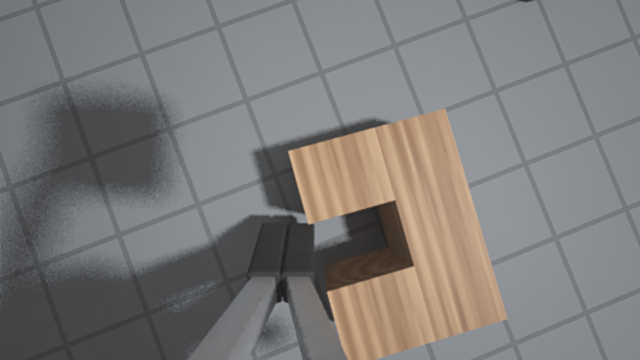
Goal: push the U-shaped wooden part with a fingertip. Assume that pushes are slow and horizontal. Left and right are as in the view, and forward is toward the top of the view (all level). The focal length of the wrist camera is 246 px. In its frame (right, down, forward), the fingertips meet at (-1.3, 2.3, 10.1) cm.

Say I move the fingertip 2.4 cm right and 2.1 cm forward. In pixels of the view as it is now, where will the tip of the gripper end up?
(347, 183)

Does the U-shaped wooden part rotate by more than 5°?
Yes
